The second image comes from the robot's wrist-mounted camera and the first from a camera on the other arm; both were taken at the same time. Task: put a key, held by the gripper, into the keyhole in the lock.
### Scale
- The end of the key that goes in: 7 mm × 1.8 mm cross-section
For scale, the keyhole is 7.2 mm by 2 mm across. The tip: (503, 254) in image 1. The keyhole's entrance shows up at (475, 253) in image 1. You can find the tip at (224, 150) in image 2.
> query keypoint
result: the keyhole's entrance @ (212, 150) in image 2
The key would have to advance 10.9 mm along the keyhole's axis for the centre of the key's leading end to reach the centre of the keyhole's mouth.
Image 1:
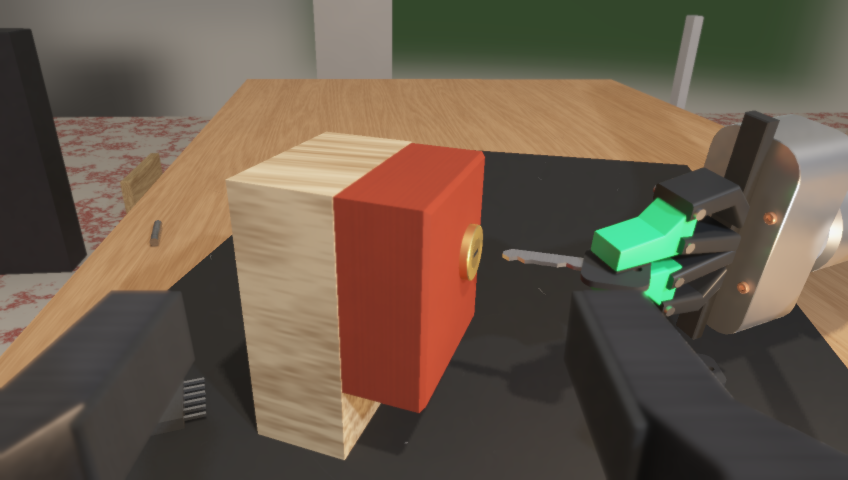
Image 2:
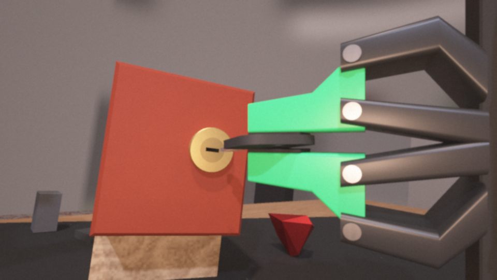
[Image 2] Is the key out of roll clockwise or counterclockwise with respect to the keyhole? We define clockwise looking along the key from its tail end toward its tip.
counterclockwise

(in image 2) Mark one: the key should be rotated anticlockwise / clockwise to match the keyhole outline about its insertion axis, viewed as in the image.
clockwise

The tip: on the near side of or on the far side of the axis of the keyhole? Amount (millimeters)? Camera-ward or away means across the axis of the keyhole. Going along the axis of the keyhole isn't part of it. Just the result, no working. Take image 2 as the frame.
far side, 3 mm

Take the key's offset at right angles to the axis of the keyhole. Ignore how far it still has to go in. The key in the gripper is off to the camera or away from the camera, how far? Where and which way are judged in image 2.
Away from the camera, 3 mm.

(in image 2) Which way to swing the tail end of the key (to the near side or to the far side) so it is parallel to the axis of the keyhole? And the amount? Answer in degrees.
0°

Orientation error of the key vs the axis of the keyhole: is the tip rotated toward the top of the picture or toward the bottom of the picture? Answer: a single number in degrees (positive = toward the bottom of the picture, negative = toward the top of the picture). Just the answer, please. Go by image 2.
2
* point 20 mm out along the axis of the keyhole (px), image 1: (523, 261)
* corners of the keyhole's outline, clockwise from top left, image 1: (478, 247), (477, 251), (473, 258), (473, 254)
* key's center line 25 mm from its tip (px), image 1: (564, 262)
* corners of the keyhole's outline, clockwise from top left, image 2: (205, 147), (219, 148), (218, 152), (205, 151)
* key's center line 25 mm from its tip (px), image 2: (244, 146)
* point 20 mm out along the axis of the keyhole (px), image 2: (224, 149)
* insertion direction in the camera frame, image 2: [-0.39, 0.04, 0.92]
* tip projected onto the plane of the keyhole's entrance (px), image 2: (217, 150)
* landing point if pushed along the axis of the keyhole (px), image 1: (477, 249)

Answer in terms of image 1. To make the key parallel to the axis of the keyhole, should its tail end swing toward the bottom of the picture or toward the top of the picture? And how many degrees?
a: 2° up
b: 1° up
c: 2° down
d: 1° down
c

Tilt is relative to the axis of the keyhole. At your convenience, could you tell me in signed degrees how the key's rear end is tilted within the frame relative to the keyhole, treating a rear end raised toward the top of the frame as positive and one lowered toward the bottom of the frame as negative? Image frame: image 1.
+2°
